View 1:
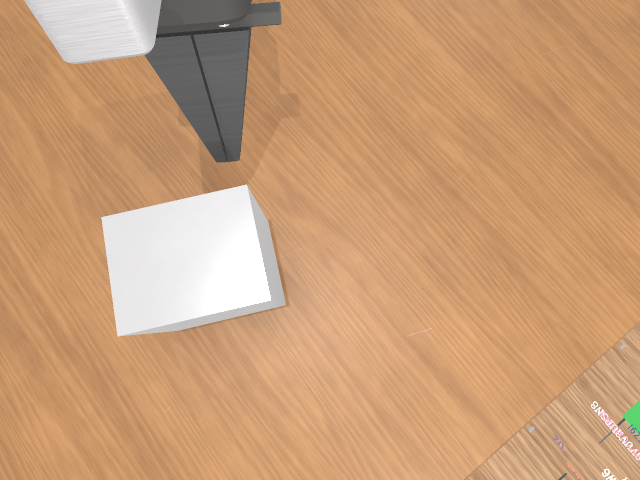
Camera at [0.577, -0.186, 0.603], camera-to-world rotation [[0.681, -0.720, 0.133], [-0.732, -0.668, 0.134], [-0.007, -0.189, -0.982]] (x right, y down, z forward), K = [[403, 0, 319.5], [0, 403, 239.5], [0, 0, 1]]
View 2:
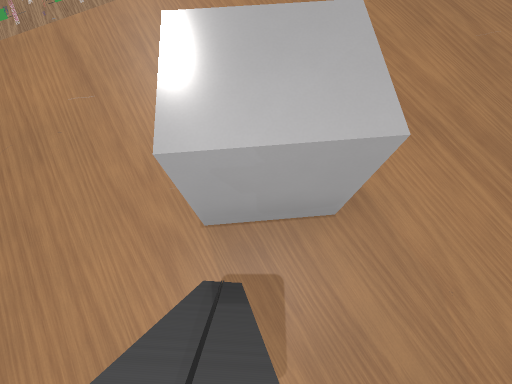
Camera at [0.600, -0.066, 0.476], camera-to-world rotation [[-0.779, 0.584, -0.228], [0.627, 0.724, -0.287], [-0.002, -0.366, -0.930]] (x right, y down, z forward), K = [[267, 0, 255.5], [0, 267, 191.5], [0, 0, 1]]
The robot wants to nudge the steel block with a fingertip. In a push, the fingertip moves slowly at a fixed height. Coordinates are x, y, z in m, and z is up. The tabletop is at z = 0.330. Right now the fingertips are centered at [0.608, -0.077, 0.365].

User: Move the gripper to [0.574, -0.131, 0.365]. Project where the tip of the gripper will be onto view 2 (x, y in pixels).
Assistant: [213, 146]

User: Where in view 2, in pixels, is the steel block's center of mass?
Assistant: [267, 135]

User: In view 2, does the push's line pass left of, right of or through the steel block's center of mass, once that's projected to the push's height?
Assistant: Left of it

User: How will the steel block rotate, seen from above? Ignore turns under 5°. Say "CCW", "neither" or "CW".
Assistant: CW

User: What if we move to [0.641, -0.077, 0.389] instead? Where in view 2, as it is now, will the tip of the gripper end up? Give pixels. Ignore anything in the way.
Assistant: [117, 364]

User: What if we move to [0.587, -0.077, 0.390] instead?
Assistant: [265, 242]
